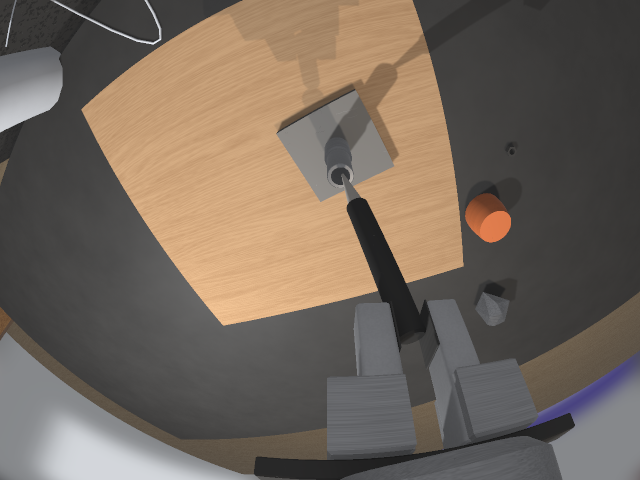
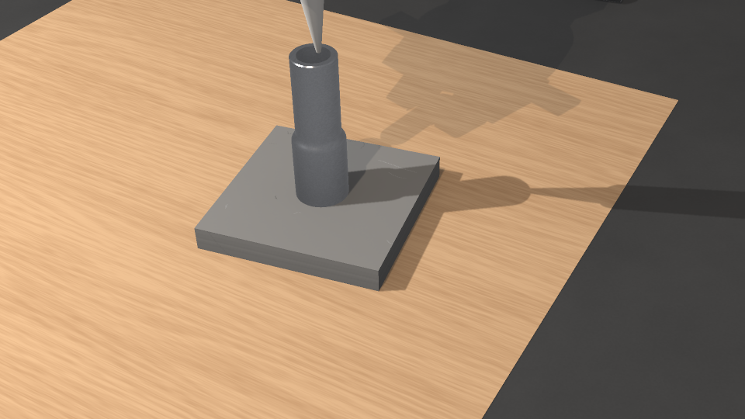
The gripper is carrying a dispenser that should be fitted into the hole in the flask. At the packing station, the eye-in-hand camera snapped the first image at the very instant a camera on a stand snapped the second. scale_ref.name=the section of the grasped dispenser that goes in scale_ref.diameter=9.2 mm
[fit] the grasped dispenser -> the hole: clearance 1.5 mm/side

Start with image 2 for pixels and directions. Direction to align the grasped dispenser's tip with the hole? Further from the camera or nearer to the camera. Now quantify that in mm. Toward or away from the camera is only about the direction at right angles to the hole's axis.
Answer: Further, 0.2 mm
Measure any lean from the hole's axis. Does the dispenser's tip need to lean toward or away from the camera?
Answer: It needs to lean toward the camera.
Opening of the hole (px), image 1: (340, 176)
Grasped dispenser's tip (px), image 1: (342, 174)
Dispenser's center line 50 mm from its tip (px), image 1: (367, 230)
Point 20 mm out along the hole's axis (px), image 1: (342, 189)
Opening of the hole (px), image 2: (313, 54)
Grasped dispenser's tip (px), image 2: (318, 51)
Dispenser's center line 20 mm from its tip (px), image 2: (313, 7)
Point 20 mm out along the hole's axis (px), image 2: (309, 1)
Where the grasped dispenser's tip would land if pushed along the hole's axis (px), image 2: (318, 54)
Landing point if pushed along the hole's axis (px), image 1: (342, 174)
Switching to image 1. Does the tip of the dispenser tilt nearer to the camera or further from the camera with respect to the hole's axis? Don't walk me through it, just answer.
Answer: Nearer
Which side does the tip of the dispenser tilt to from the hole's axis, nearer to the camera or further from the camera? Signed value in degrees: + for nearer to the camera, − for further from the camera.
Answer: 14
